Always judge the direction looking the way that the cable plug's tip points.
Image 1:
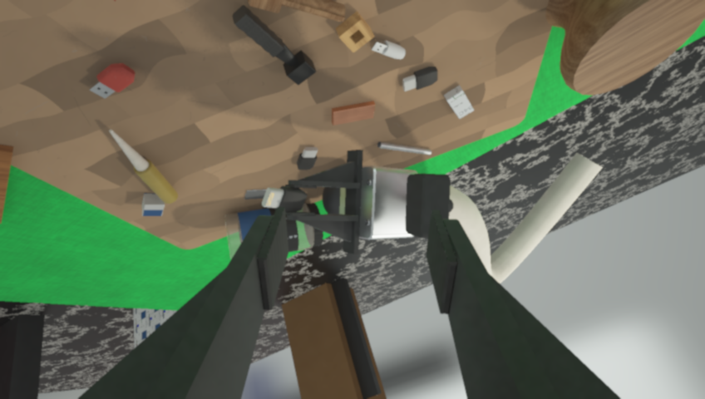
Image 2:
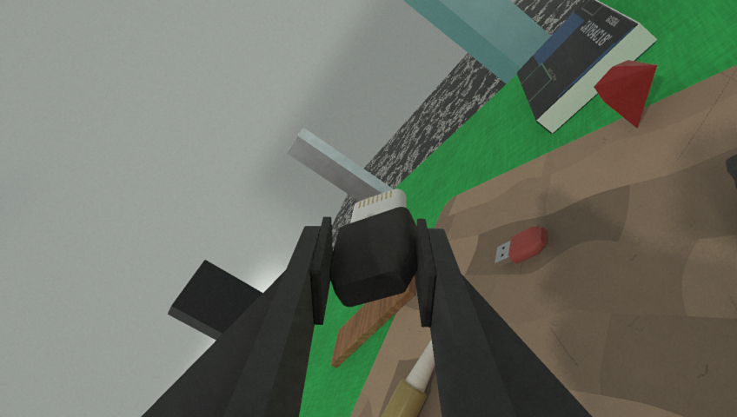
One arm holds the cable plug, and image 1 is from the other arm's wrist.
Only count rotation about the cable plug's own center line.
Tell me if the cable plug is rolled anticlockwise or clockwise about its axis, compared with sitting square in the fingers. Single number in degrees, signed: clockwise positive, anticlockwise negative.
-26
